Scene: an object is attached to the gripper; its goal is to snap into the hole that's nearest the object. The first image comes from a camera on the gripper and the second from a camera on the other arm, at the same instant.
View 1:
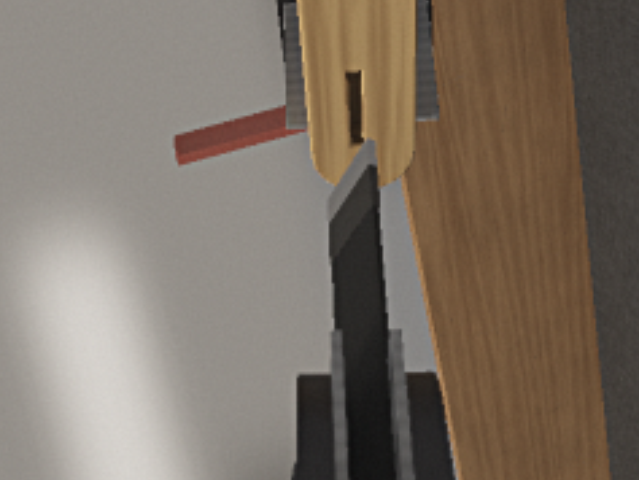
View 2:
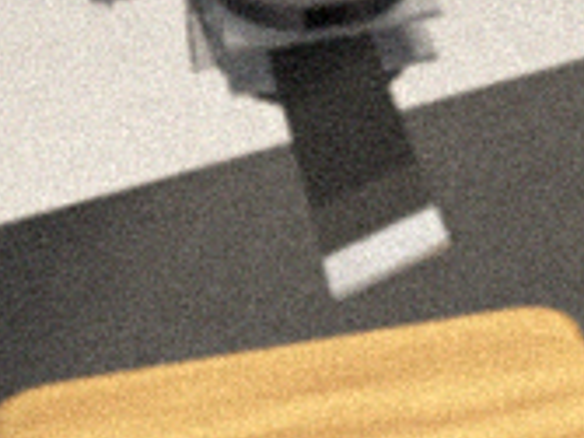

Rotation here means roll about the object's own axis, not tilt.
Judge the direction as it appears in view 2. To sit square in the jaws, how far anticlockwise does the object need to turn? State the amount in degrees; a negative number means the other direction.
-24.4
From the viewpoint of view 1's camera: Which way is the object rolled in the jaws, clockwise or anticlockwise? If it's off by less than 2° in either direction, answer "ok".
clockwise
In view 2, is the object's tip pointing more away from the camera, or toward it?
toward
